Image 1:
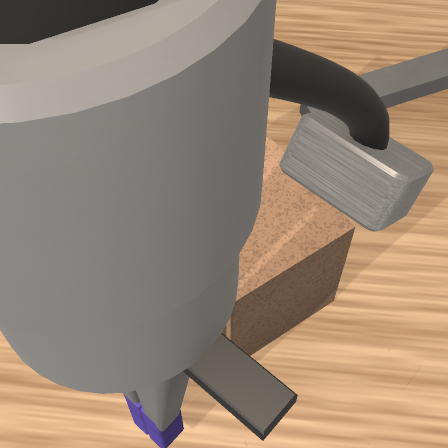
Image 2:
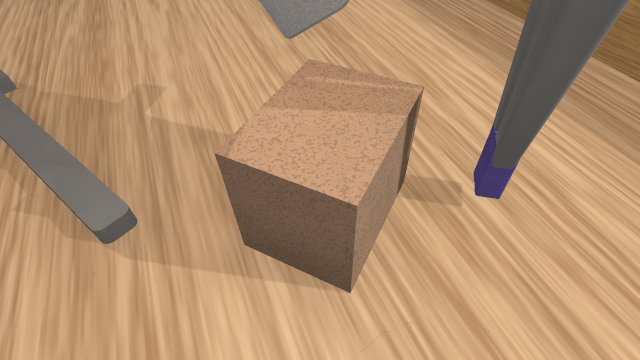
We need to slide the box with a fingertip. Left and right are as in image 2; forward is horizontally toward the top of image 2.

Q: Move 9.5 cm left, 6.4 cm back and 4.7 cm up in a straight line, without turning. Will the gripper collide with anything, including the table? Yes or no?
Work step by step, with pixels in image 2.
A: Path of the gripper's tip: (486, 185) to (312, 235)
Height above the table: 1.1 cm to 5.8 cm
After 8.0 cm, a finger hits the box at (387, 151).
Answer: Yes
